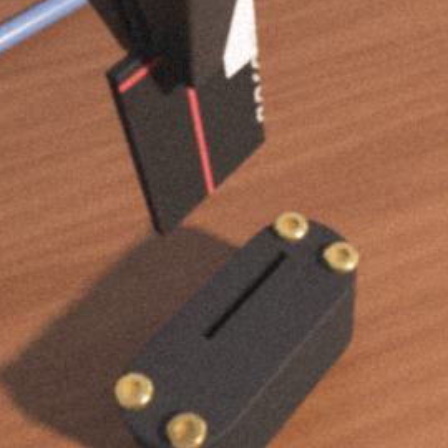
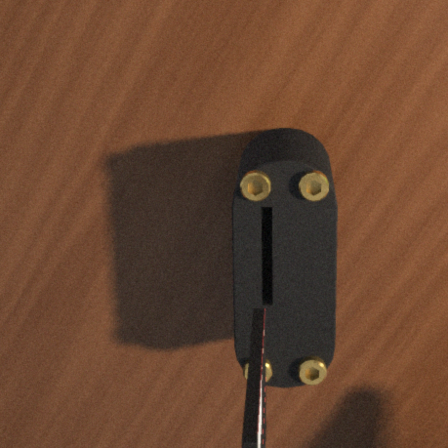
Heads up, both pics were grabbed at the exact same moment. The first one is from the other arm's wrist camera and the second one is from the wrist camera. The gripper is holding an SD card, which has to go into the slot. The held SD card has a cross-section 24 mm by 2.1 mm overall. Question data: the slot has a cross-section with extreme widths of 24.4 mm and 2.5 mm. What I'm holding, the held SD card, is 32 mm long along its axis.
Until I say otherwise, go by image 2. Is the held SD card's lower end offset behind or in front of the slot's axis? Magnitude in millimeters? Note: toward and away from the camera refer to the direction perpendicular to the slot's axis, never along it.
Behind, 3.0 mm
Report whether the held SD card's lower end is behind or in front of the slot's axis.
Behind
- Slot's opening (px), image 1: [245, 293]
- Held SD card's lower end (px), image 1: [212, 185]
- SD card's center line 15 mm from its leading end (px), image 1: [199, 117]
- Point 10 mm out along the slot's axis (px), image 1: [241, 265]
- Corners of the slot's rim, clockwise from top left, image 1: [279, 249], [289, 255], [209, 339], [200, 333]
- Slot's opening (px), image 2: [267, 256]
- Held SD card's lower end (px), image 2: [259, 368]
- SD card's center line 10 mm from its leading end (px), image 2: [257, 407]
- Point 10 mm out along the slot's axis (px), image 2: [265, 278]
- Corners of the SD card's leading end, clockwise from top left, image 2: [253, 307], [265, 307], [266, 427], [254, 427]
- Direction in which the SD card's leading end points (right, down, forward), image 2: [0.00, -0.21, 0.98]
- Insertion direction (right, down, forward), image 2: [0.00, -0.21, 0.98]
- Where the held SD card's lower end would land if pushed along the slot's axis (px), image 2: [266, 268]
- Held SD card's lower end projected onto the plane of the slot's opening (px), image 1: [234, 302]
